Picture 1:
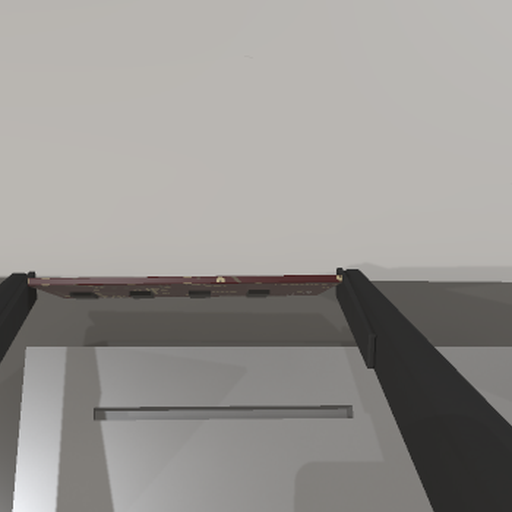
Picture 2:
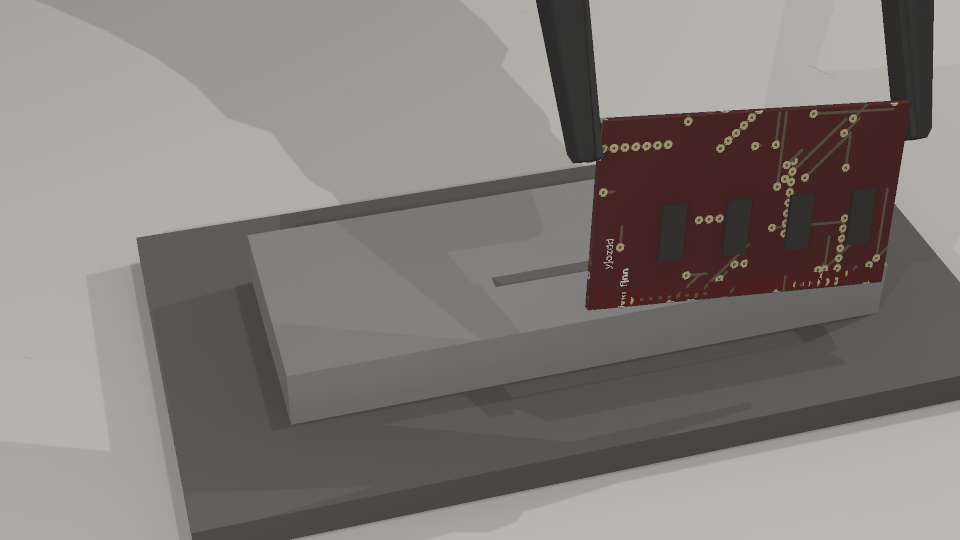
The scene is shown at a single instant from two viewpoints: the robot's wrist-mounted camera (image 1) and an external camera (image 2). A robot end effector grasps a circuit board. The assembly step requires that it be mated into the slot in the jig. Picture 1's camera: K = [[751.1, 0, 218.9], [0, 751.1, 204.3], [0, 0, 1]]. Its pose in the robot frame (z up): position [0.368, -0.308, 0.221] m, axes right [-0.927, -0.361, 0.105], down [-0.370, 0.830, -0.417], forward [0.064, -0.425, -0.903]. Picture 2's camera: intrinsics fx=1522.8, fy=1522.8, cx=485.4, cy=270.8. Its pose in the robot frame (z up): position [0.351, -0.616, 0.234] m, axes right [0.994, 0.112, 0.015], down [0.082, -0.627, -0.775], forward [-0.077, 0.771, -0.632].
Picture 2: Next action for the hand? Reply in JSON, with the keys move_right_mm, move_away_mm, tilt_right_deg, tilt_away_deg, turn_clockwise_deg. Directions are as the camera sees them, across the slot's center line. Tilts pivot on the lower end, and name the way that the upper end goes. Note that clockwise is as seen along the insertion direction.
{"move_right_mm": -21.7, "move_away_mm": 21.6, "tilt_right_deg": 1, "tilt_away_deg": -15, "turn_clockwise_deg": 0}
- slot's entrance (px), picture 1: (225, 412)
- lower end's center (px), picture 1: (190, 293)
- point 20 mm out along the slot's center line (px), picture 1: (235, 398)
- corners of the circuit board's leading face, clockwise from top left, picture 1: (68, 292), (311, 289), (311, 295), (68, 298)
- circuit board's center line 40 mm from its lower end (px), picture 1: (185, 280)
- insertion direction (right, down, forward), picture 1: [-0.10, 0.42, 0.90]
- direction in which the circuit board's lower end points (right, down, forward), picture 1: [-0.01, 0.19, 0.98]
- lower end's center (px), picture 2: (737, 294)
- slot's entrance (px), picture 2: (639, 256)
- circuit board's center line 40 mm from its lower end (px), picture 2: (759, 110)
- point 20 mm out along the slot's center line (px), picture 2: (646, 184)
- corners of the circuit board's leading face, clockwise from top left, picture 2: (590, 307), (872, 279), (876, 283), (593, 310)
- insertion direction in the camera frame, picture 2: [-0.02, 0.77, 0.63]
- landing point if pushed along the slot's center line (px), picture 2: (731, 332)
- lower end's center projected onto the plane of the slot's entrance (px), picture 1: (187, 305)
